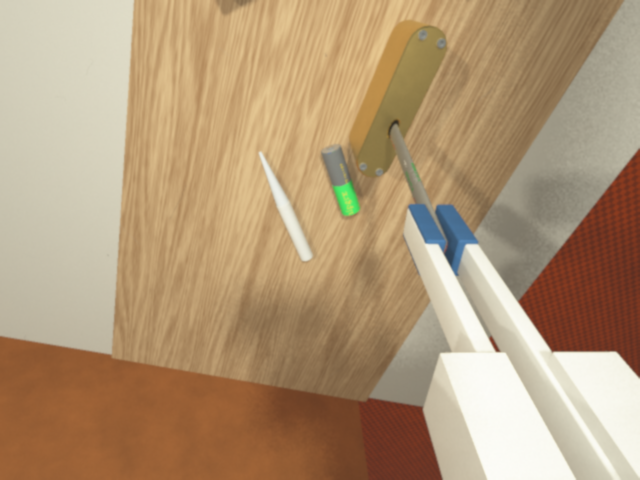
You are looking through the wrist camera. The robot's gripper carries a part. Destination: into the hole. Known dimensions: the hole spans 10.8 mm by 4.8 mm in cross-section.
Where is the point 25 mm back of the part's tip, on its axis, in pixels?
(403, 156)

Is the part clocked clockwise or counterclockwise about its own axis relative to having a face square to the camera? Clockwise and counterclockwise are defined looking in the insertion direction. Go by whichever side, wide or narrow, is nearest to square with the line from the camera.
clockwise

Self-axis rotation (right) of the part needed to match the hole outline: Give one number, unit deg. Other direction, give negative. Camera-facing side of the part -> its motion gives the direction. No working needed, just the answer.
+18

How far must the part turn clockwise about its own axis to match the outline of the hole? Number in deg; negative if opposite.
+18

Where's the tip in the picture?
(394, 132)

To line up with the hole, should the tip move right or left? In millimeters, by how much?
1.5 mm right

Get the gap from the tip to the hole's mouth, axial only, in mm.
8.6

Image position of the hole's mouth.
(393, 128)

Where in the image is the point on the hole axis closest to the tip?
(396, 133)

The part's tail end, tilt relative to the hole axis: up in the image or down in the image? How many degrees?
10° down

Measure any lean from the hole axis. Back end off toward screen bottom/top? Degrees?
Toward screen bottom, 10°

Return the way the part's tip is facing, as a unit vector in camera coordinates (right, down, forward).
[-0.05, -0.68, 0.73]

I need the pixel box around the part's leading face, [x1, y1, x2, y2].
[390, 124, 398, 140]

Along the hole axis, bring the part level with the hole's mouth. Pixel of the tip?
(391, 127)

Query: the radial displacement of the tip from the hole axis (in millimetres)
1.6
